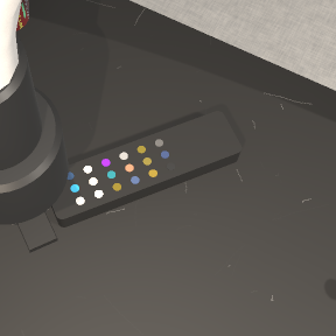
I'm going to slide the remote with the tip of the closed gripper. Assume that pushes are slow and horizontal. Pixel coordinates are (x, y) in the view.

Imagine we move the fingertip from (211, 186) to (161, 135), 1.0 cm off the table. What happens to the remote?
It slides, and turns counterclockwise by about 30° (seen from above).
